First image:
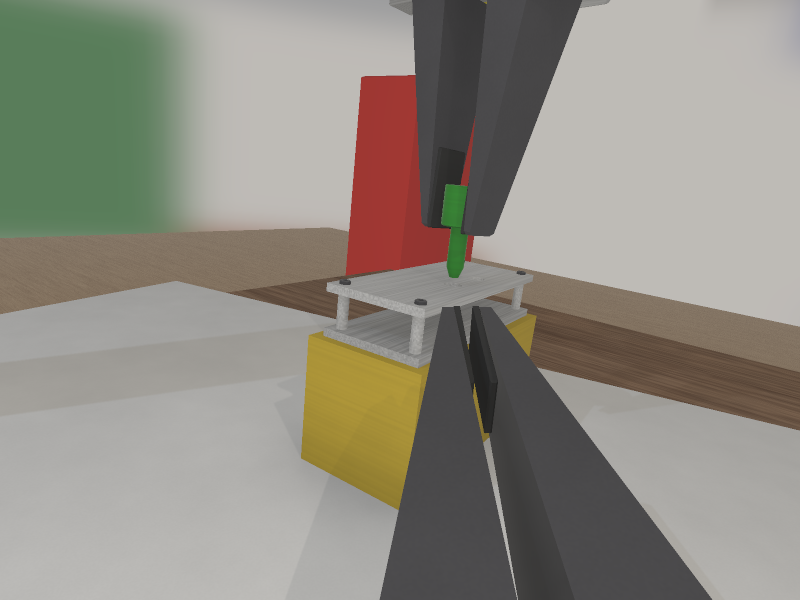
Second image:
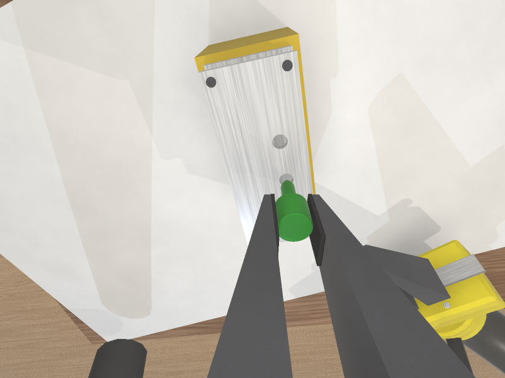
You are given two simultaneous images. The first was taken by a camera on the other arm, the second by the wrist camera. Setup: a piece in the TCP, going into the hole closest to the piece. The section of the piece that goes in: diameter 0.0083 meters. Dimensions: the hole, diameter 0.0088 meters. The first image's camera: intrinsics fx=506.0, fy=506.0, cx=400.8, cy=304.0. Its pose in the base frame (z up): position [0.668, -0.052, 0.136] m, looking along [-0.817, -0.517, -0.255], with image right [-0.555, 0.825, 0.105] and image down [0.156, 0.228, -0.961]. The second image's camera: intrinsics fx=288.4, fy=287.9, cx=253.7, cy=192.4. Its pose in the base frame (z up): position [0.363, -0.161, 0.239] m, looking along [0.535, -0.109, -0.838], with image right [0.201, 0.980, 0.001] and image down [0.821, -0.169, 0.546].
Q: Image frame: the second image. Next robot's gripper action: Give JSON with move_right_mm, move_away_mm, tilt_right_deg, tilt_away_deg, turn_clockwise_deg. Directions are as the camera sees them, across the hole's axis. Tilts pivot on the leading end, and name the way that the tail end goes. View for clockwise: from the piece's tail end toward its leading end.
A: {"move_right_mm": 0.0, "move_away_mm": 0.0, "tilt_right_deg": 0, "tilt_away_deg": 0, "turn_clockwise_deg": 0}
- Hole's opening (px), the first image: (452, 284)
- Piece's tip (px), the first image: (453, 277)
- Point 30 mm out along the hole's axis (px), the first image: (461, 221)
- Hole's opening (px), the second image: (286, 179)
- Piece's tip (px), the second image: (286, 183)
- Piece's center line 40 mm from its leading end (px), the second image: (294, 225)
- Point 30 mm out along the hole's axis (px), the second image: (291, 208)
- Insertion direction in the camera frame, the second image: [0.00, -0.55, 0.84]
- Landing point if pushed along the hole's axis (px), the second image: (286, 179)
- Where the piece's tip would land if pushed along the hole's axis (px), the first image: (452, 284)
